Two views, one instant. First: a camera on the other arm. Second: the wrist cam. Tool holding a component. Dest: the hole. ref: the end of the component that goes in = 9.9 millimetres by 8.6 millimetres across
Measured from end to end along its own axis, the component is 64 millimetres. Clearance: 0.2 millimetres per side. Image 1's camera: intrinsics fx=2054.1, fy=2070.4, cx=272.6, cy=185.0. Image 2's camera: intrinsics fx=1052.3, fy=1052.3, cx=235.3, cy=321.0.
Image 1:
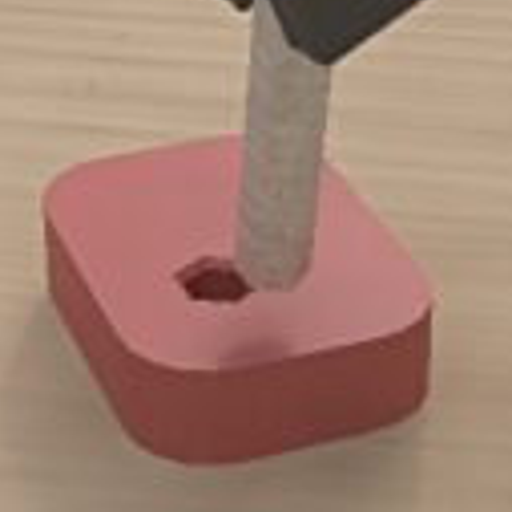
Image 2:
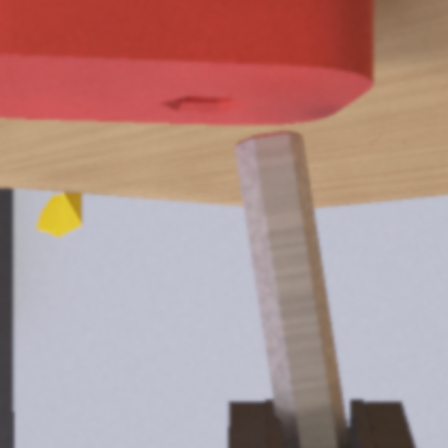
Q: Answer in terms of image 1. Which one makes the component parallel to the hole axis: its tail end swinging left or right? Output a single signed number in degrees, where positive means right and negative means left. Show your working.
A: Tip at [271, 271]
30 mm back along its center line: [289, 73]
If it were straight, that would be at [270, 56]
The difference has a component of 18.4 px right
At about 8.36 px/mm, that's 18.4 / 8.36 = 2.2 mm
Its tail end leans asin(2.2 / 30) = 4° that way, so its tip points left
So: -4
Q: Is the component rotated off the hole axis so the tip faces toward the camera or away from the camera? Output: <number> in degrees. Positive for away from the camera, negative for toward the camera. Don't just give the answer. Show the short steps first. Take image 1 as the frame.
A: If it were straight, the component would be seen about 59° from end-on
It's seen about 51° from end-on
Its tail end leans 59 - 51 = 8° toward the camera, so its tip points away from the camera
So: 8
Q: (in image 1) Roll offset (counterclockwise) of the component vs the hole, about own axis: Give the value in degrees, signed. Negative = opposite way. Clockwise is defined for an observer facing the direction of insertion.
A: 7
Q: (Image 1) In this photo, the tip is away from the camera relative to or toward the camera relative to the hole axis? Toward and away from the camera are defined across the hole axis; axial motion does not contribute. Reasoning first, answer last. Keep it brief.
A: Image 1: tip at [271, 271], hole at [219, 279]
Image 2: tip at [268, 137], hole at [204, 104]
Let g be the gap along the axis, d the offset away from image 1's camera, and s the offset to the right in image 1
s ≈ 6.9 mm
In image 1 it looks 0.8 mm out along the axis: 0.85 g + 0.52 d - 0.01 s = 0.8
In image 2 it looks 9.0 mm across the axis (right is positive): -0.88 d + 0.47 s = 9.0
Solving: g = 5.0 mm, d = -6.5 mm
So: toward
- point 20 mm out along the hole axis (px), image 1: [216, 143]
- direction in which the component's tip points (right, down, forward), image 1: [-0.07, 0.80, 0.59]
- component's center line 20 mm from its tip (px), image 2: [289, 277]
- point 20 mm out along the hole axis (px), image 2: [204, 244]
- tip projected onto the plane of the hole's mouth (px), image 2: [268, 101]
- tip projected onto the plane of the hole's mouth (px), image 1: [272, 305]
